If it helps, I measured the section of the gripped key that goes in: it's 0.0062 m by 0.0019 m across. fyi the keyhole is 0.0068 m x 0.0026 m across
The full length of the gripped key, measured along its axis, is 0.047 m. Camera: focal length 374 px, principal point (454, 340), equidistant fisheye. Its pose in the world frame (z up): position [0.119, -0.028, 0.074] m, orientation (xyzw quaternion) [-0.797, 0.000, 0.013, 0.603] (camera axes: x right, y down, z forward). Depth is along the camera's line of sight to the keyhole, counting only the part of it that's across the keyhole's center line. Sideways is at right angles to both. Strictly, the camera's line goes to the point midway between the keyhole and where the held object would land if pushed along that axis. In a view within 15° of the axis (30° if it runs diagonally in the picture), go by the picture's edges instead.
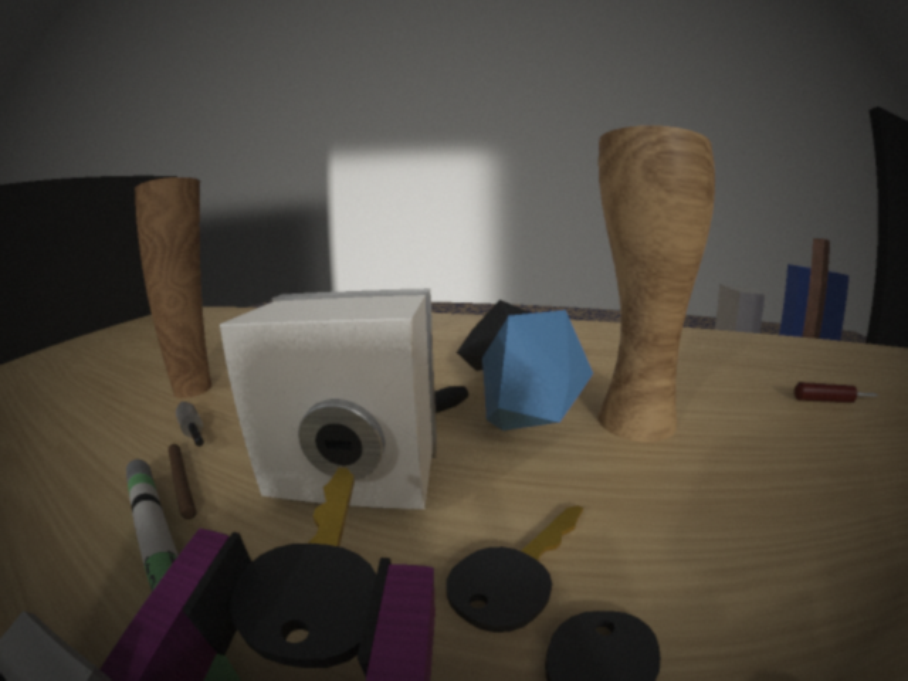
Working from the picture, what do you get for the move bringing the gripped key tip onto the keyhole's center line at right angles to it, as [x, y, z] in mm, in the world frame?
[-3.3, 0.0, 1.5]
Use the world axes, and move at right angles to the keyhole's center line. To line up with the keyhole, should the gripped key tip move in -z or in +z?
+z
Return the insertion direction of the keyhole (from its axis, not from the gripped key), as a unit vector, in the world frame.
[0.00, 1.00, 0.00]
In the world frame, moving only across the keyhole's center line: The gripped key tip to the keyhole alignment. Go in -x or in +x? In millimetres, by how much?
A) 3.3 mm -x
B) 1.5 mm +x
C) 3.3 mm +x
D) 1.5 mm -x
A
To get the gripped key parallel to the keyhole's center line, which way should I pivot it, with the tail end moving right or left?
Left
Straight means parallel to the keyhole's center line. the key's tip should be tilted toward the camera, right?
yes
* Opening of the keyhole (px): (338, 445)
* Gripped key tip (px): (342, 470)
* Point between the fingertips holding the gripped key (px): (314, 571)
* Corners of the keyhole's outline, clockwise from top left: (324, 439), (351, 441), (352, 450), (326, 448)
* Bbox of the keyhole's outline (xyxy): [324, 439, 352, 450]
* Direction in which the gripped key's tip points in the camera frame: [-0.08, -0.26, 0.96]
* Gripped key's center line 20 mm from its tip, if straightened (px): (314, 531)
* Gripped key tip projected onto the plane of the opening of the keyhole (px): (352, 450)
